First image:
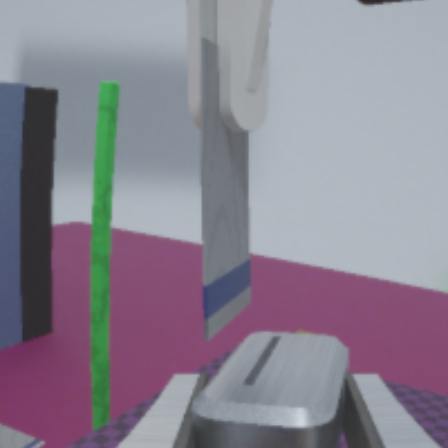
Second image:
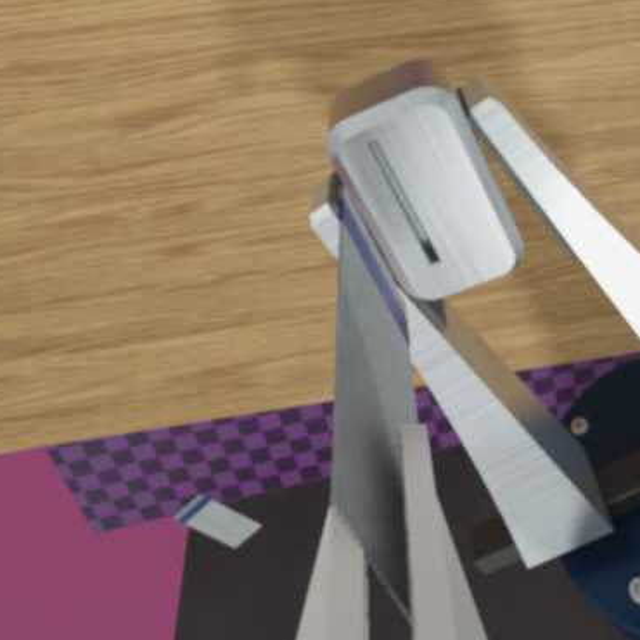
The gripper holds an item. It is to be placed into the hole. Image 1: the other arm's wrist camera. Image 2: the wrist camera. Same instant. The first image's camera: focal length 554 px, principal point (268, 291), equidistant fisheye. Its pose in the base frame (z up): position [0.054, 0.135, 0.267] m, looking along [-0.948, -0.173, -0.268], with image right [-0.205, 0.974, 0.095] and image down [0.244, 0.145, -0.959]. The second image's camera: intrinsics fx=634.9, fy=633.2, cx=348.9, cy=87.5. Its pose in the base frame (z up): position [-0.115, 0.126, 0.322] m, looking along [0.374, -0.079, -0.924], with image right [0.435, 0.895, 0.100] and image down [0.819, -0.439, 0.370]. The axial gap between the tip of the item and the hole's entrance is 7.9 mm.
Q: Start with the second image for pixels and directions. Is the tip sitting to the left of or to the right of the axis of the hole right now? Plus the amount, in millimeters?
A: 6.1 mm left
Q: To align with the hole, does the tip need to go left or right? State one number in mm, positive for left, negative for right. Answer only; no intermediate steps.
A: -6.1
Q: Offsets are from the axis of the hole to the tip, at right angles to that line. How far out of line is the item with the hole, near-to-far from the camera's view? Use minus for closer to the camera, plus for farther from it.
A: +2.8 mm
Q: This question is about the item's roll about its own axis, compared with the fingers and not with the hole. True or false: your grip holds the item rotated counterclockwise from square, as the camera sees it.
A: True
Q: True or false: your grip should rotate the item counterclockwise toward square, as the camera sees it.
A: False
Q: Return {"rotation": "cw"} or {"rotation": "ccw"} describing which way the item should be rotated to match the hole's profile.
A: {"rotation": "ccw"}
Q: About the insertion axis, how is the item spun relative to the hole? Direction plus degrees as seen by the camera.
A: CW 2°
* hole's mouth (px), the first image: (263, 357)
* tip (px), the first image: (230, 319)
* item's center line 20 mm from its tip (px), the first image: (228, 220)
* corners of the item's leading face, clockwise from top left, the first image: (205, 339), (246, 302), (250, 303), (209, 339)
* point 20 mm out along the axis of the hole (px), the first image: (262, 261)
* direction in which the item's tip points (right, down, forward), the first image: [0.00, 0.97, 0.23]
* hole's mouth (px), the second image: (404, 205)
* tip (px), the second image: (374, 248)
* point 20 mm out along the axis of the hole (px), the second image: (414, 278)
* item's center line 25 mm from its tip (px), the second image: (380, 361)
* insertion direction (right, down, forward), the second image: [0.00, -0.40, 0.92]
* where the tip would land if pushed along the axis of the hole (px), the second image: (372, 221)
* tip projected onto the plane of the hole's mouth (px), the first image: (231, 355)
